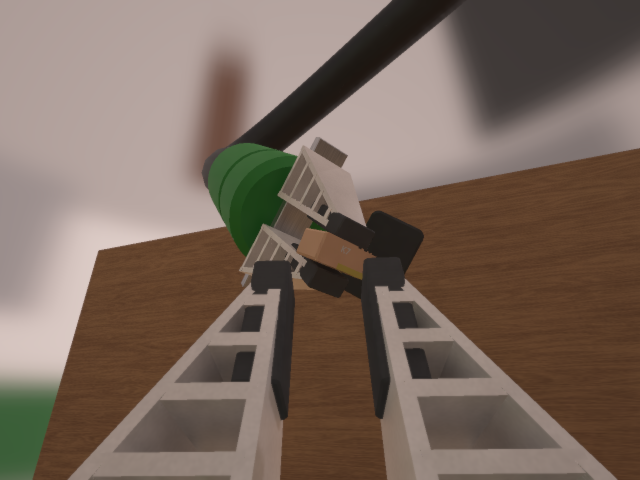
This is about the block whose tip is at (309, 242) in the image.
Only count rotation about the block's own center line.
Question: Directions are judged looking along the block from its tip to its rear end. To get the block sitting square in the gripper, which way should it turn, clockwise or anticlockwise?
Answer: clockwise
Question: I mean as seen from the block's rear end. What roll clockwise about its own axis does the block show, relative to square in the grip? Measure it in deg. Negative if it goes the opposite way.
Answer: 12
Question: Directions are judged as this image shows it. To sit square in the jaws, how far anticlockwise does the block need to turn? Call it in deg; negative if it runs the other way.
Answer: -12
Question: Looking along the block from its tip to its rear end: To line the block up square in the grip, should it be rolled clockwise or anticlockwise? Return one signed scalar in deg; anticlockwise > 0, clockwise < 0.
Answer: -12
